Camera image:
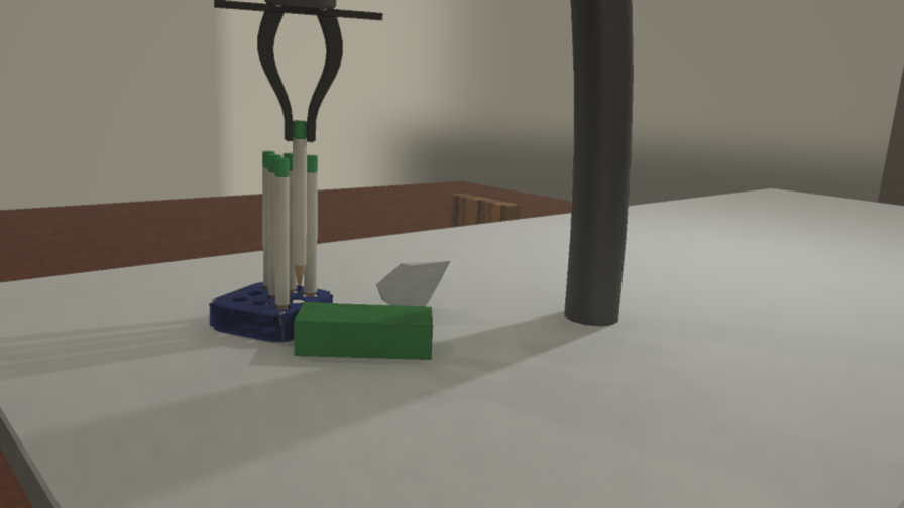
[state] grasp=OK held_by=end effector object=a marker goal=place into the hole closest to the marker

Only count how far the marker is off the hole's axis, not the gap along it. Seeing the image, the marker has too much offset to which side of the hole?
The right
